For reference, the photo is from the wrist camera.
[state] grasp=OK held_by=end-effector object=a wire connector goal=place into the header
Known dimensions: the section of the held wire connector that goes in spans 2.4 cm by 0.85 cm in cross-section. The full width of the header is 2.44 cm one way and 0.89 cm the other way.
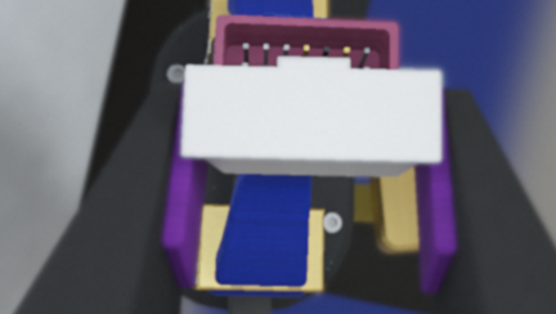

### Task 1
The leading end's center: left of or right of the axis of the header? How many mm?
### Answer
Right, 0.2 mm
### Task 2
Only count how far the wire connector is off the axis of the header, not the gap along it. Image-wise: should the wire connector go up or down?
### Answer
Up
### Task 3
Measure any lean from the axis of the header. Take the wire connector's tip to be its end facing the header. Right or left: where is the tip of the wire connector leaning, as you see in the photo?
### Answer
right
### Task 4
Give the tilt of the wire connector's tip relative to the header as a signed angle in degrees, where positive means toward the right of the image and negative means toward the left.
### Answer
+3°
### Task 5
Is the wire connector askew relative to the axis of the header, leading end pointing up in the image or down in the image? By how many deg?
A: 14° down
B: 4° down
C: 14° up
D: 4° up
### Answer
D
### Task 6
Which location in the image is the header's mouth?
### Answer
[307, 54]
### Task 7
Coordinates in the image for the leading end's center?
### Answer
[311, 143]
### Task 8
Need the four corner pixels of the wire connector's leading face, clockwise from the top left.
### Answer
[222, 109], [401, 113], [401, 177], [220, 173]
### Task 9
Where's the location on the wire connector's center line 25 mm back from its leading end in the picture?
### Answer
[312, 116]
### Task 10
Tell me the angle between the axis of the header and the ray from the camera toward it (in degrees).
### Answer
17°
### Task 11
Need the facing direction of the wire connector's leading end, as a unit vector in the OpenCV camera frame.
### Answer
[-0.01, 0.15, 0.99]
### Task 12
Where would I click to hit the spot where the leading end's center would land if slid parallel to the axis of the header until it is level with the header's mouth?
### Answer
[308, 152]
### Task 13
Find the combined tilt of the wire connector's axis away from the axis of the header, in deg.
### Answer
6°
